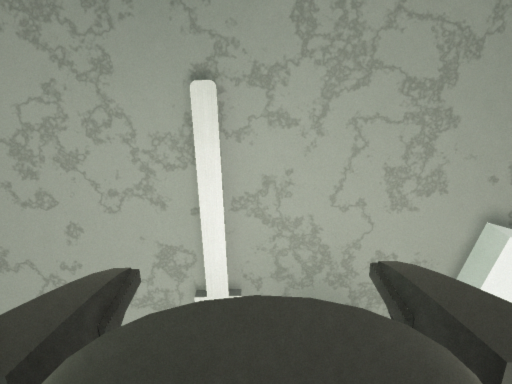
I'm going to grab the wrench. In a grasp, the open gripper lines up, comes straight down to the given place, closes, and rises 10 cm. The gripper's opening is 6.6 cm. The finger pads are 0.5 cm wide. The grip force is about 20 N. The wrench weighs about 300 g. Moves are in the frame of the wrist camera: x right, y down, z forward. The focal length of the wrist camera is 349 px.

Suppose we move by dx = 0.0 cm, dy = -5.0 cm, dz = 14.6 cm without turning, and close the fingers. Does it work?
No.
